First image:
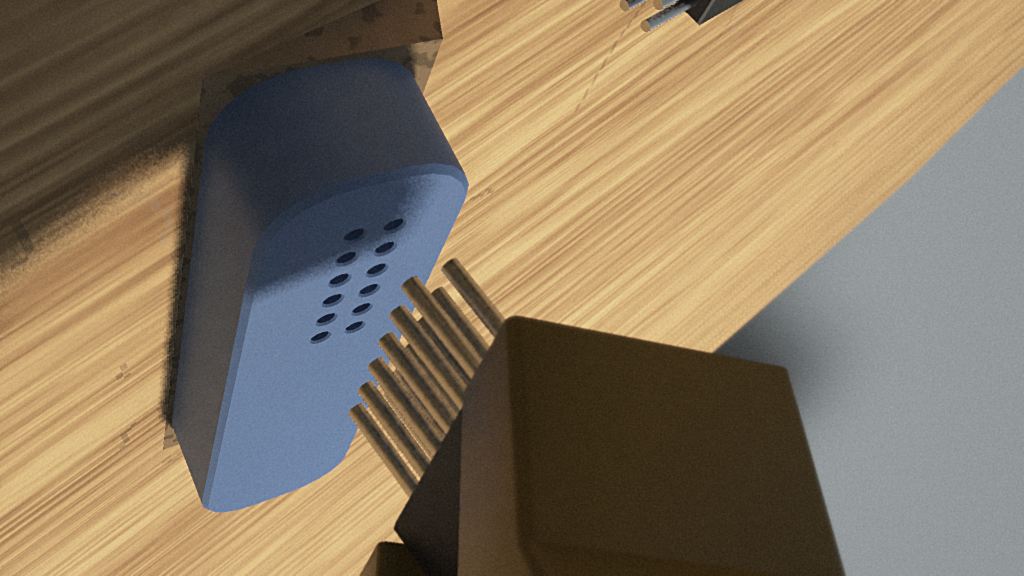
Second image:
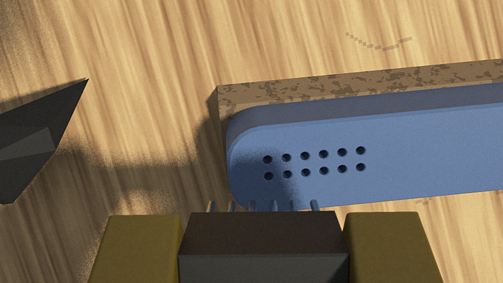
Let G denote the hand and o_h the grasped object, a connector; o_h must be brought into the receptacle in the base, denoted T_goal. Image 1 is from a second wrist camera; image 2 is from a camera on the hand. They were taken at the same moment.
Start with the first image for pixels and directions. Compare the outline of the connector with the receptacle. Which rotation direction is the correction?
Counterclockwise
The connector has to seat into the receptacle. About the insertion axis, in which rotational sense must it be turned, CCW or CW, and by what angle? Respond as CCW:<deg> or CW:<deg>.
CCW:4
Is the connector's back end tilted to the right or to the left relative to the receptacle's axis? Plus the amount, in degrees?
right, 11°
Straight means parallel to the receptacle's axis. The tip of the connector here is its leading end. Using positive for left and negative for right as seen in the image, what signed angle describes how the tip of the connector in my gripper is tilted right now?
11°
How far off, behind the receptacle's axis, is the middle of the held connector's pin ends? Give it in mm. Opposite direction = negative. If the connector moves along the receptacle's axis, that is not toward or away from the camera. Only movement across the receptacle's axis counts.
-11.2
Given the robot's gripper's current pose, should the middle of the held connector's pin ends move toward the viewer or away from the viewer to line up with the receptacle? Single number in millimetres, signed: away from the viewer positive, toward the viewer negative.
11.2
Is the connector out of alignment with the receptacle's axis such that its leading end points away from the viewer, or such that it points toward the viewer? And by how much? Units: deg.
toward, 1°
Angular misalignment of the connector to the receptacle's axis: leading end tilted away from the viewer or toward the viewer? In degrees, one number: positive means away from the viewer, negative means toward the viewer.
-1
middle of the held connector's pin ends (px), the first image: (399, 341)
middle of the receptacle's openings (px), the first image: (354, 285)
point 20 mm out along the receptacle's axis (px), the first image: (451, 491)
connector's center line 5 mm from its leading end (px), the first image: (438, 393)
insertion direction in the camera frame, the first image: [-0.44, -0.83, 0.35]
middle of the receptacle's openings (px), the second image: (314, 164)
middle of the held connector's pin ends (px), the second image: (262, 213)
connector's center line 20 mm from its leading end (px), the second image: (263, 267)
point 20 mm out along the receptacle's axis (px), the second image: (335, 221)
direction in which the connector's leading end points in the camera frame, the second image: [0.01, -0.24, 0.97]
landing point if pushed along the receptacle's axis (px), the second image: (258, 183)
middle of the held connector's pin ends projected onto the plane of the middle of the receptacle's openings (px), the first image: (344, 226)
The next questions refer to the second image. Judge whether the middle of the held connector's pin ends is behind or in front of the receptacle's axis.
behind
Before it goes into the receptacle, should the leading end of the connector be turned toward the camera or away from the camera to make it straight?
toward
